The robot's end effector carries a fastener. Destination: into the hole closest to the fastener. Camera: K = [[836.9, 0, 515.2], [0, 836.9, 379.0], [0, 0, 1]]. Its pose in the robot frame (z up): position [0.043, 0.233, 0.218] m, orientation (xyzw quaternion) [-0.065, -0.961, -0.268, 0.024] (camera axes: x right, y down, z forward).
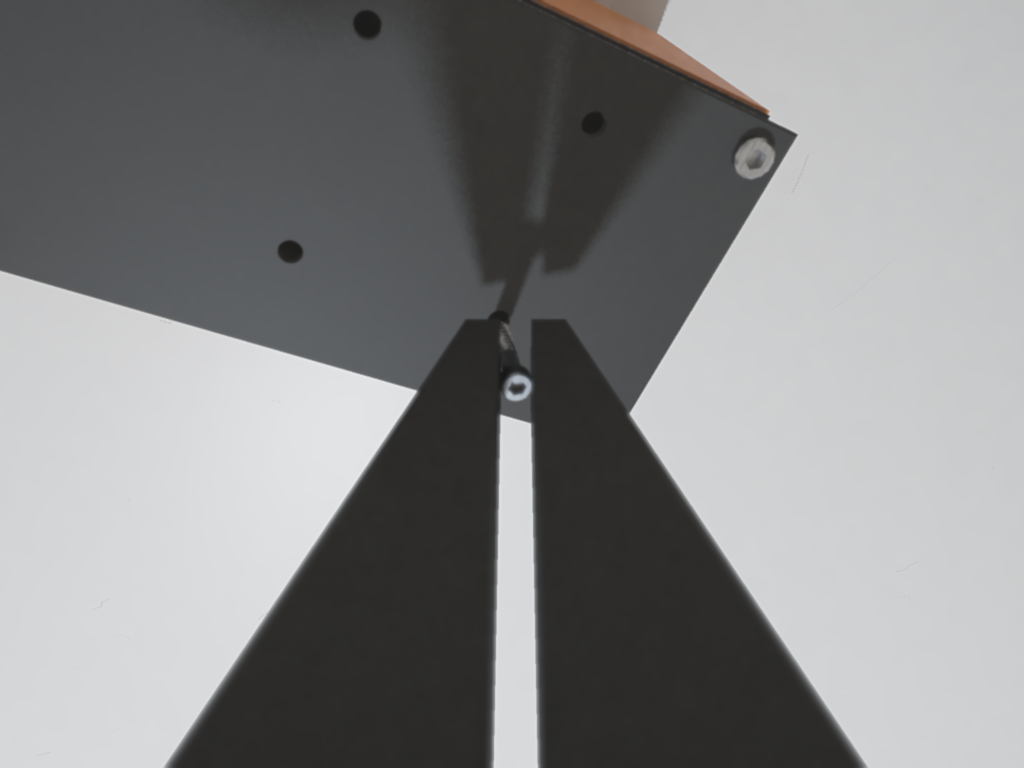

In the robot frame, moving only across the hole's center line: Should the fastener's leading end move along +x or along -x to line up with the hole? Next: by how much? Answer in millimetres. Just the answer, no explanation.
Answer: 0 mm
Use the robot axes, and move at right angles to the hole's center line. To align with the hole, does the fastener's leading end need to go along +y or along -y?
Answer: -y
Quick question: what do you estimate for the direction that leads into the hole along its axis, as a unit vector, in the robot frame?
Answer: [0.07, -0.04, -1.00]
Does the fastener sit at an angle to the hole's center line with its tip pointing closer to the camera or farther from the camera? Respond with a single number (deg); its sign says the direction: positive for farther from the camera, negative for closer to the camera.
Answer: 2
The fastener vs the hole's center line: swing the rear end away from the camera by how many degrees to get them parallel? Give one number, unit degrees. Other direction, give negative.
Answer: 2
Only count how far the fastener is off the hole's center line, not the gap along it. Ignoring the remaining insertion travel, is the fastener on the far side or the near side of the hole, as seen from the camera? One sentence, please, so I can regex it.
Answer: It is on the far side.
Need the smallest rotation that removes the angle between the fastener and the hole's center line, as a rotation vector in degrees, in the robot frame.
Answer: [-2, 0, 0]
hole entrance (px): (498, 320)
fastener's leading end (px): (500, 330)
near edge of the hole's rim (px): (495, 310)
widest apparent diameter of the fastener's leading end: 19 px
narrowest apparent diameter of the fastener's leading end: 16 px
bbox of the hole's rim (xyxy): [487, 310, 510, 330]
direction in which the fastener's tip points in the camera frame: [-0.15, -0.50, 0.85]
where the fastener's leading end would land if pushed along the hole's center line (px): (498, 324)
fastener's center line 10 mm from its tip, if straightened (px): (509, 362)
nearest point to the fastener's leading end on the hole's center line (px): (500, 326)
